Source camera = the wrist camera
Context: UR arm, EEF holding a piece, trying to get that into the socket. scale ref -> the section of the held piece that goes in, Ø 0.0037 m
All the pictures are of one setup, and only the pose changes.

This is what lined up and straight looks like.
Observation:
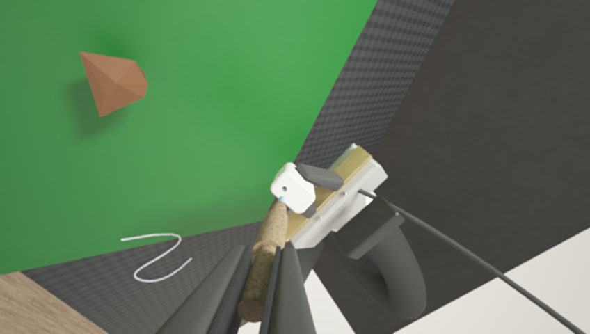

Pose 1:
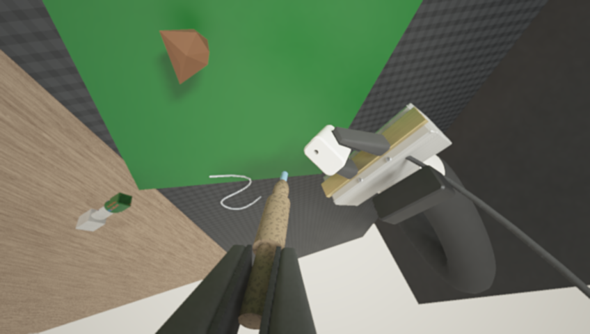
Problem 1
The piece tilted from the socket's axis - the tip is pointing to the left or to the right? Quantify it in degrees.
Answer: Left, 18°
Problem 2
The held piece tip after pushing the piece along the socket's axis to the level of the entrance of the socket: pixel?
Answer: (307, 149)
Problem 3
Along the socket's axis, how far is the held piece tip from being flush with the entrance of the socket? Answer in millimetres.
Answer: 42.1 mm
